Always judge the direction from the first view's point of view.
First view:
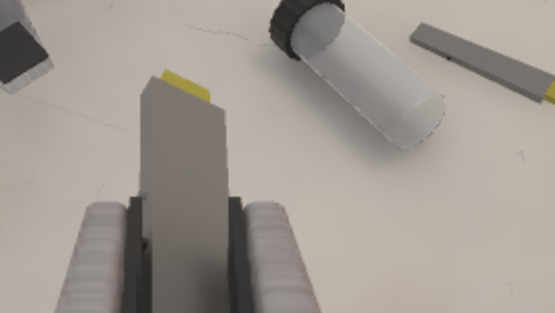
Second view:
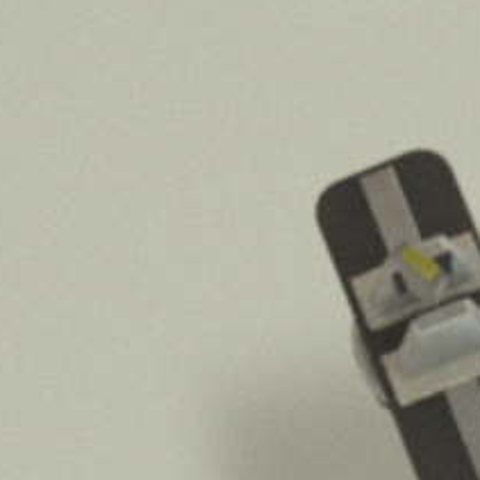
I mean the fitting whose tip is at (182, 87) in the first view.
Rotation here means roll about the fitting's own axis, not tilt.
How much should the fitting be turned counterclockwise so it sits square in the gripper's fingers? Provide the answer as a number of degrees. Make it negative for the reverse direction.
29
